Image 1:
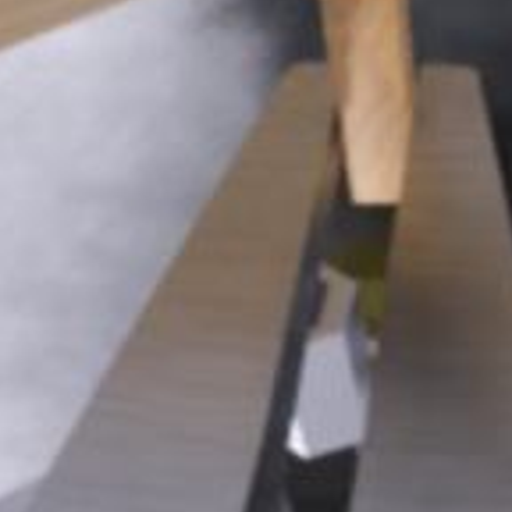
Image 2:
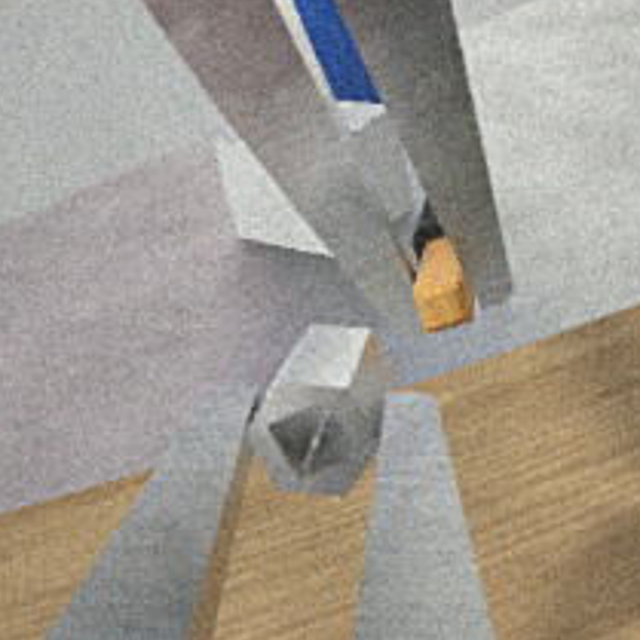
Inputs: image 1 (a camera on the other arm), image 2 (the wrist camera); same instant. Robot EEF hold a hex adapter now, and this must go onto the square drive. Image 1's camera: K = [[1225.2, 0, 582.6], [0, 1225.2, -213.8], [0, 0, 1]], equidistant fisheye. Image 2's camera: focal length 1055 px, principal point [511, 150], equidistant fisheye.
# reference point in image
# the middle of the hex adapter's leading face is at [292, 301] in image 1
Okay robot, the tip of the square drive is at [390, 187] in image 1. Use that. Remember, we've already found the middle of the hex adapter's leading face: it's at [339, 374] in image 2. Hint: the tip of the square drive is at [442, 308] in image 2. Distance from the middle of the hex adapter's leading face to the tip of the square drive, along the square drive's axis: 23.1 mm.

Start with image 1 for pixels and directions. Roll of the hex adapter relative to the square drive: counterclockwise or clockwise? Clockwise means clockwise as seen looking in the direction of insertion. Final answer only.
counterclockwise

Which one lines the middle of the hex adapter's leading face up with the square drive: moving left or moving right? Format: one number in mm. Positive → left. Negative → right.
-17.0

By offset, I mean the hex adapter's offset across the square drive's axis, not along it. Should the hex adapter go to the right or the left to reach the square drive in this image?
The right
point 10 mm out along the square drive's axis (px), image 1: [397, 236]
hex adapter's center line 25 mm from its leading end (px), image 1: [317, 399]
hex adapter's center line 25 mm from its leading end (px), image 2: [315, 433]
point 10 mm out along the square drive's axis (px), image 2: [439, 325]
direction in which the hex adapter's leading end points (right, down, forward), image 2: [-0.01, -0.15, 0.99]
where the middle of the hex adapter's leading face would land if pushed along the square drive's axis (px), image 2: [356, 331]
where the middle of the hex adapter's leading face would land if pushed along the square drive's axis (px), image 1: [266, 193]
